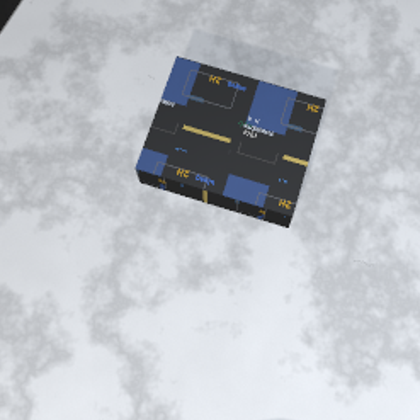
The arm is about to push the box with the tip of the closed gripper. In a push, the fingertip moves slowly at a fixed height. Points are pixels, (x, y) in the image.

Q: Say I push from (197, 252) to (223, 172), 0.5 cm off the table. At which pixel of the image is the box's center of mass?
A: (232, 141)

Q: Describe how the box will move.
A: It slides along with almost no turn.
